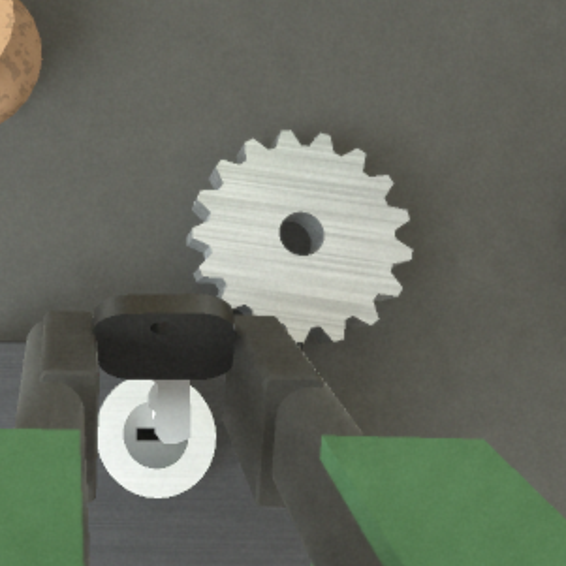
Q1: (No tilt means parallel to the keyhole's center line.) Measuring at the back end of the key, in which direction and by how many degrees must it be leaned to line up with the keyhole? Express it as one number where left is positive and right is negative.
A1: -5°
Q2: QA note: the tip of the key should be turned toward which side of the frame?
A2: Left
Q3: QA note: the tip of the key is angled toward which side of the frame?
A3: Right
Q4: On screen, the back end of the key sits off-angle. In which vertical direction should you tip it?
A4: Down
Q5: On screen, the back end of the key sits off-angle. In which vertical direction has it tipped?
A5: Up
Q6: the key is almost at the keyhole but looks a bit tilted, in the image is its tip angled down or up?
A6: its tip is angled down.
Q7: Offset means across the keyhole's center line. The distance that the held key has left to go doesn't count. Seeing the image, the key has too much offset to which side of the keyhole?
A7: The right
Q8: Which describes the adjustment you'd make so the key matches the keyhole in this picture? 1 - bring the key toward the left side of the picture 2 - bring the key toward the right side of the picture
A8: 1
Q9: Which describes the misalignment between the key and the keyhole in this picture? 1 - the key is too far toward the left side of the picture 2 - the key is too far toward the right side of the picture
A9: 2
